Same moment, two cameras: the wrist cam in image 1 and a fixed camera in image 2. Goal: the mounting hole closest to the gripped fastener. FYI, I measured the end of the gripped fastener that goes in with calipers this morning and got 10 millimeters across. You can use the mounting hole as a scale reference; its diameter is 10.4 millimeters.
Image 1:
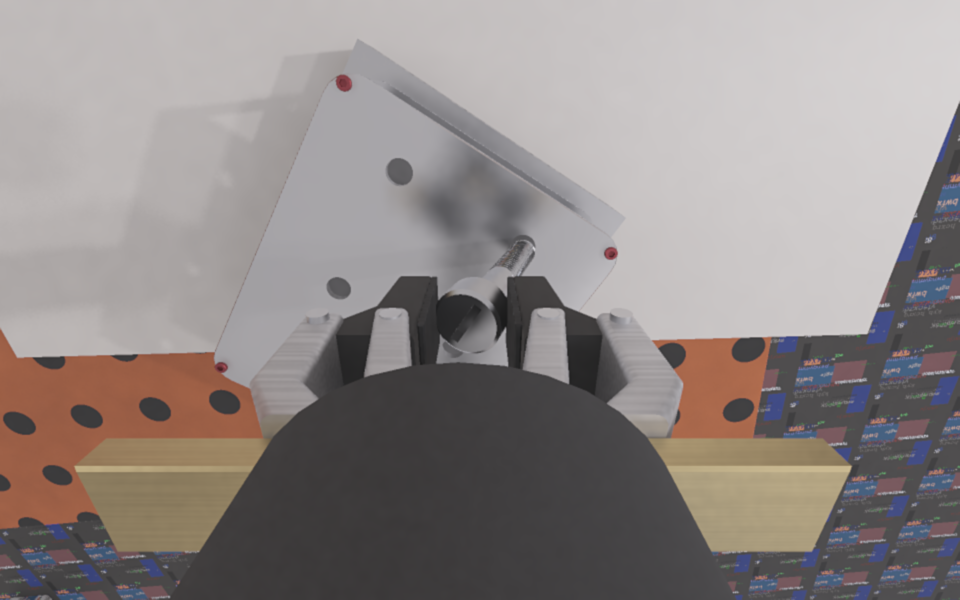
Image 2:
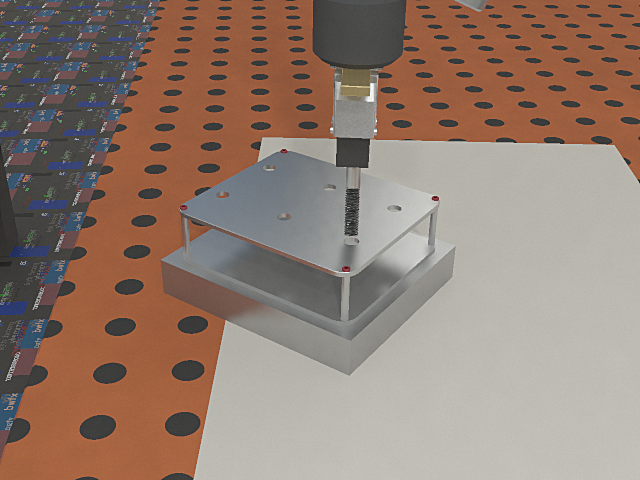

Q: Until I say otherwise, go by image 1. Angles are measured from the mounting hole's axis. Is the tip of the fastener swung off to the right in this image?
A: Yes.
